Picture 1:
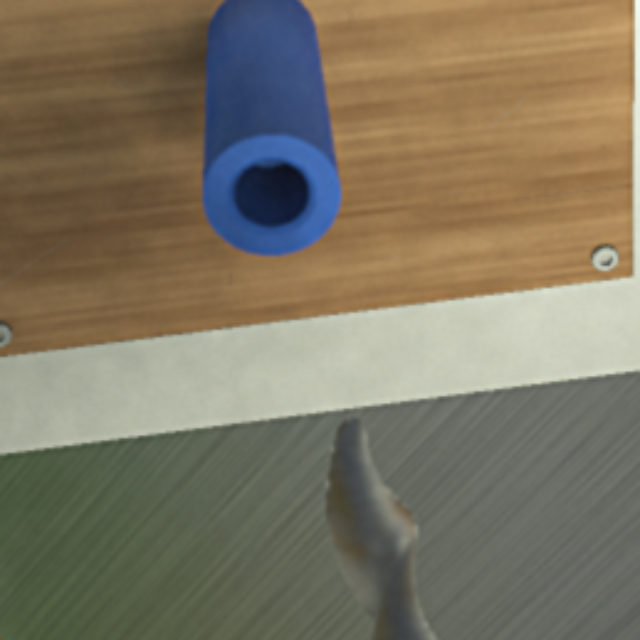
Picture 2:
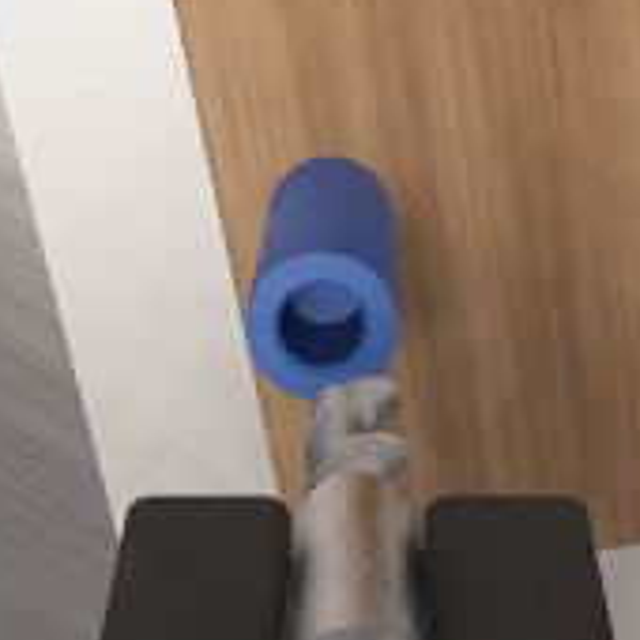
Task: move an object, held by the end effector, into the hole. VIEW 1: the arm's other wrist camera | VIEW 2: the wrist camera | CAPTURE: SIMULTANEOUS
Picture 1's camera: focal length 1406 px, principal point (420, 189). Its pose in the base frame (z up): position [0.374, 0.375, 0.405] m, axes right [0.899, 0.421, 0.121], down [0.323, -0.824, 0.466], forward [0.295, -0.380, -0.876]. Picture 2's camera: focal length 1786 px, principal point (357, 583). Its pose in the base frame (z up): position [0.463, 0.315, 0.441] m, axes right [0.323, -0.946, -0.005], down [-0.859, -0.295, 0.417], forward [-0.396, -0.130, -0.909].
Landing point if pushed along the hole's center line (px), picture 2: (359, 270)
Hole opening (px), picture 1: (272, 196)
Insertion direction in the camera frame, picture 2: [0.01, -0.42, 0.91]
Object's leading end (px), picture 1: (349, 450)
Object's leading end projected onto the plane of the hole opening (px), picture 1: (322, 228)
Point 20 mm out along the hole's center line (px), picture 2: (316, 386)
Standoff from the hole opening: 44 mm
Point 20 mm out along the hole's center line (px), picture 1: (277, 282)
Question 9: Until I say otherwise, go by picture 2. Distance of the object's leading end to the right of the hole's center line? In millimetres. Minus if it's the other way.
+4
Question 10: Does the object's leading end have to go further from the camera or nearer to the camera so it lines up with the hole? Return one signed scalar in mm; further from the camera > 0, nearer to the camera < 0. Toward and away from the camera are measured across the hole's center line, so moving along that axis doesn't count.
+7
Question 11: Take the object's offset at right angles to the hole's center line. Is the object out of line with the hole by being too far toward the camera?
Yes
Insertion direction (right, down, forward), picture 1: [-0.12, -0.47, 0.88]
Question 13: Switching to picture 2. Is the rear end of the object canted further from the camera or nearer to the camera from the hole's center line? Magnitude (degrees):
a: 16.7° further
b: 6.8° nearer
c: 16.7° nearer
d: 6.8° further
b
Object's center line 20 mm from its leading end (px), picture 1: (394, 598)
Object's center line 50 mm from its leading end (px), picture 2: (357, 580)
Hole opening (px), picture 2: (320, 328)
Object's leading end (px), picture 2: (357, 402)
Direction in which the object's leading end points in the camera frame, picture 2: [0.00, -0.31, 0.95]
